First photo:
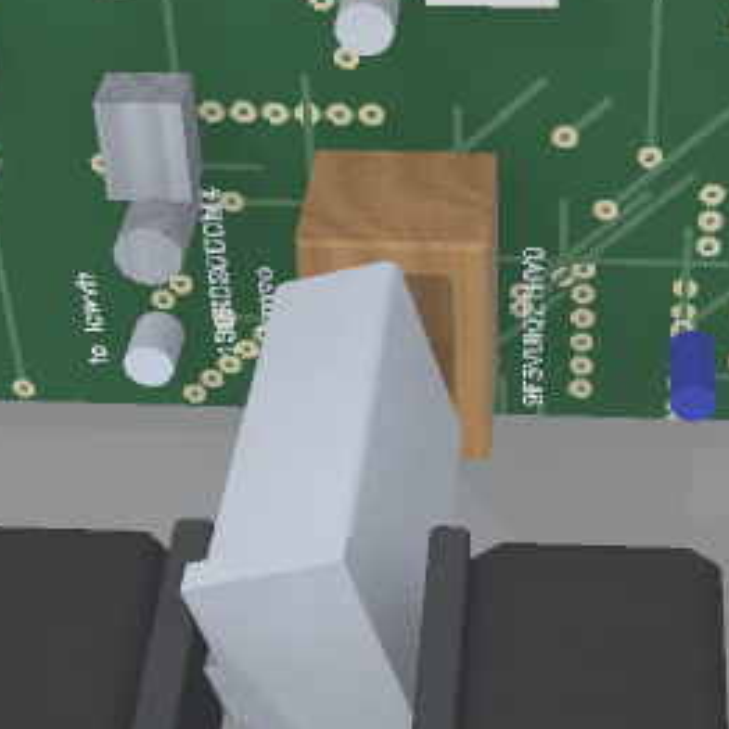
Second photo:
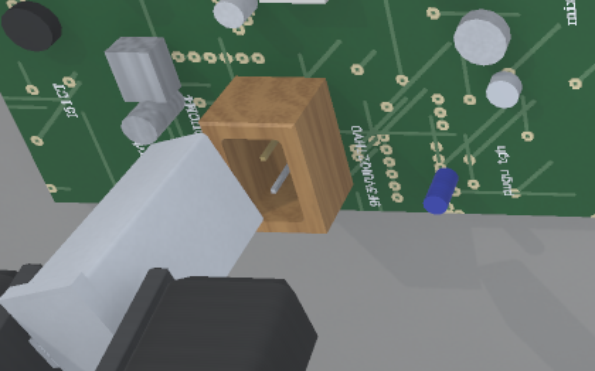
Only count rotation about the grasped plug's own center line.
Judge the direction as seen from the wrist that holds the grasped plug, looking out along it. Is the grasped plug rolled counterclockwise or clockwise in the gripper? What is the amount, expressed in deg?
16.0 deg counterclockwise
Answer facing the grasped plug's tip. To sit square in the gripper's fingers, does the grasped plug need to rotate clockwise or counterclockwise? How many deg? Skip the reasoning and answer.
16.0 deg counterclockwise
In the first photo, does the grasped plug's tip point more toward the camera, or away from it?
Away
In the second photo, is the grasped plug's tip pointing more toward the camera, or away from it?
Away
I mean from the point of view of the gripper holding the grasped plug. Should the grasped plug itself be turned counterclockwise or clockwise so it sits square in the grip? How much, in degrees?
16.0 deg clockwise
